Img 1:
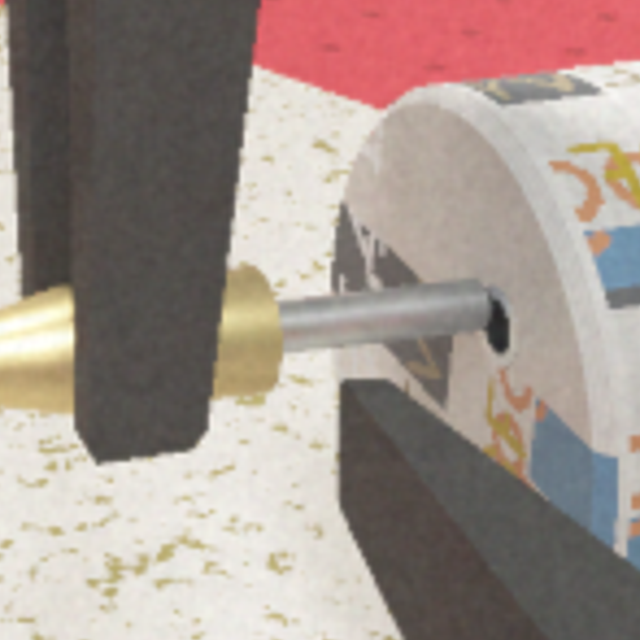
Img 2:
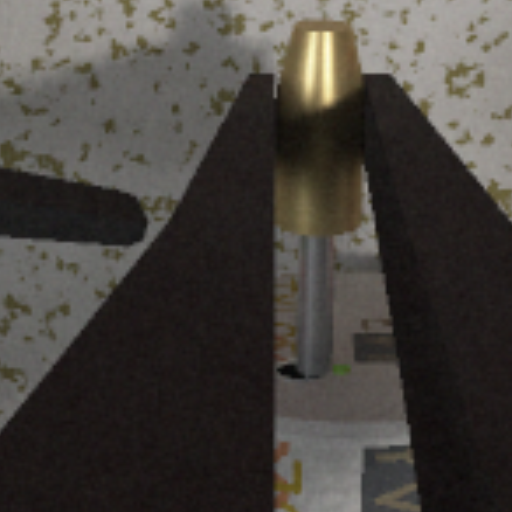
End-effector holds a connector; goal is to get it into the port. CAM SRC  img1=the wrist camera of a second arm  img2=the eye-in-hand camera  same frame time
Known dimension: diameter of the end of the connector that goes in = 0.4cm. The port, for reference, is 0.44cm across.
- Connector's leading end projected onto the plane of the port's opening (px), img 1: [487, 303]
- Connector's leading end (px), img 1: [484, 303]
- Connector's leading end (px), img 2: [313, 372]
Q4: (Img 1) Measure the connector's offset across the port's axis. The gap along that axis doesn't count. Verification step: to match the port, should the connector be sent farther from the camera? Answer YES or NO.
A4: NO
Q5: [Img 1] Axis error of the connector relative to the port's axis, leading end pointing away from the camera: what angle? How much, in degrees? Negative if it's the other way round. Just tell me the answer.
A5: 0
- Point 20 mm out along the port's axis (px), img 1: [245, 361]
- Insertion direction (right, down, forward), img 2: [0.00, 0.99, 0.17]
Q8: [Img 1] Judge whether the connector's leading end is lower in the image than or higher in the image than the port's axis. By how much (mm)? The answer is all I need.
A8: Higher, 1.8 mm
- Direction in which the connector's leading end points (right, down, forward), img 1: [0.97, -0.10, 0.23]
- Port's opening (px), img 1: [497, 326]
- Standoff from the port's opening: 0.2 mm
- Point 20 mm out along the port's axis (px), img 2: [297, 201]
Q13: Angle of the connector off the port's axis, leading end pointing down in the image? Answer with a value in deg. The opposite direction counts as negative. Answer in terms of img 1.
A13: 1
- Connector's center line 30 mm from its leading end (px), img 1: [102, 347]
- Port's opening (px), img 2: [296, 370]
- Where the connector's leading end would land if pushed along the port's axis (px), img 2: [313, 374]
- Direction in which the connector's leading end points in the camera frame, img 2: [-0.02, 0.98, 0.18]
